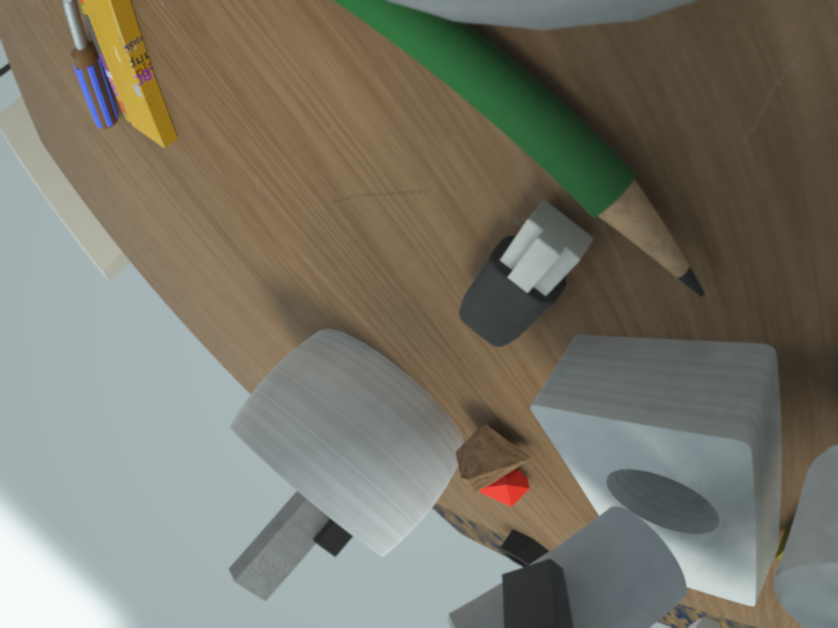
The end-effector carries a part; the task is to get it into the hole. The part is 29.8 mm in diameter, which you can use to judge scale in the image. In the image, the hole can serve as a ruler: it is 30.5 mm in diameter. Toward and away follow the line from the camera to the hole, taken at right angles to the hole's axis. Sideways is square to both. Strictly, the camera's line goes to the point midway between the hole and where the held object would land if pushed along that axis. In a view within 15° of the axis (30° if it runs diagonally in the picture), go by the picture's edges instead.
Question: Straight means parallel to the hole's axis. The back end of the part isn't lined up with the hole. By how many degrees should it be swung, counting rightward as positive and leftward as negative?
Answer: +23°

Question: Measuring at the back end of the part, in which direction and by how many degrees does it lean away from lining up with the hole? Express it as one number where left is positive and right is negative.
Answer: +23°

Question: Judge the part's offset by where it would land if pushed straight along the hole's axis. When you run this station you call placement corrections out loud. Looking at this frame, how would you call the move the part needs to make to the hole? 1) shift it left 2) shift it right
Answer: 1

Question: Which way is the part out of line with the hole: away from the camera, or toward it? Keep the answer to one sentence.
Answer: It is out of line away from the camera.

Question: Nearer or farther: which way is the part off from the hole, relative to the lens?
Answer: Farther

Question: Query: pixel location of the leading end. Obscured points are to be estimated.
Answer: (644, 555)

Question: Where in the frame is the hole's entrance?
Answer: (661, 504)

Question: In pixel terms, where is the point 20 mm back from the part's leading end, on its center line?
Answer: (577, 606)

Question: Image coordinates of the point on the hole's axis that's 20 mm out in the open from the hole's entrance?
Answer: (622, 578)

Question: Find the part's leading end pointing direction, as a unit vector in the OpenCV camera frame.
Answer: [0.87, -0.45, 0.21]

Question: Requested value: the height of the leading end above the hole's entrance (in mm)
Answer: 11.7 mm

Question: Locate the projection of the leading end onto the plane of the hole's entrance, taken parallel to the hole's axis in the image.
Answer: (665, 513)
